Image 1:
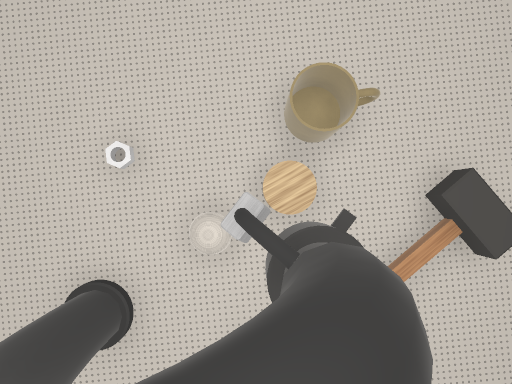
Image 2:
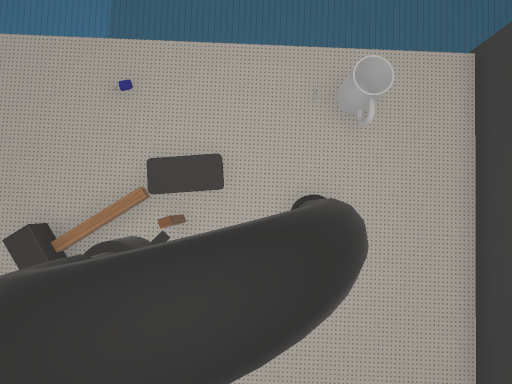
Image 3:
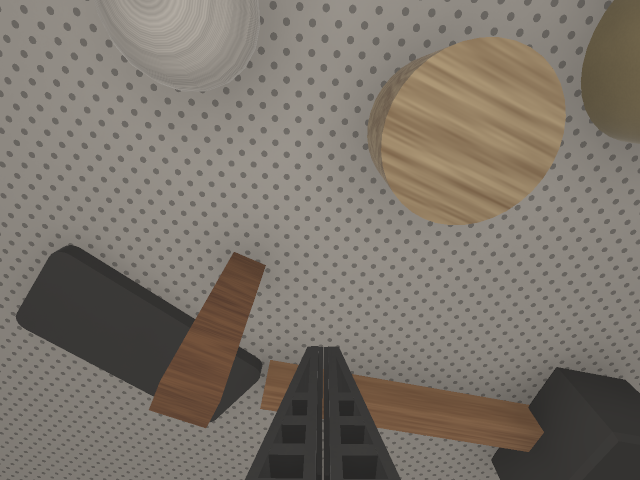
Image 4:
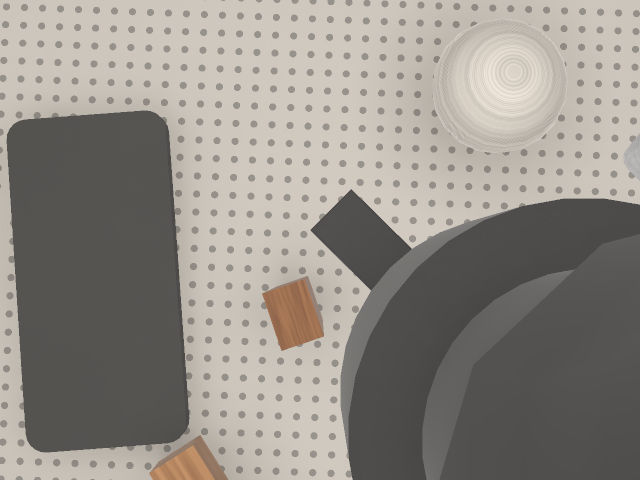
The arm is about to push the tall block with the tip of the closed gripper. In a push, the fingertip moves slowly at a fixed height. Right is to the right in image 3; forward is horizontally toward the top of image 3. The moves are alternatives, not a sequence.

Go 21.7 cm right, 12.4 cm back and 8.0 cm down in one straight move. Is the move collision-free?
No.

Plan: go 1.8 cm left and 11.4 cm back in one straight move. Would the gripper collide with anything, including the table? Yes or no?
No
